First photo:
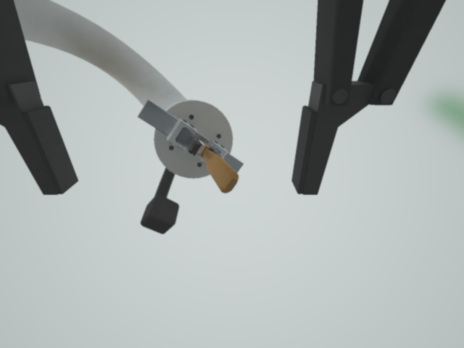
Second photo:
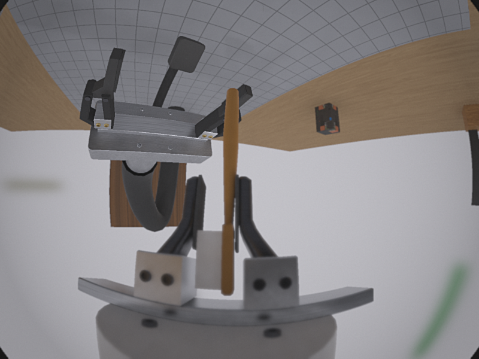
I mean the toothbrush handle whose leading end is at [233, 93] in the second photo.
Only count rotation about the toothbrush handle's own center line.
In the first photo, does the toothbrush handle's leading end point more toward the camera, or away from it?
Toward
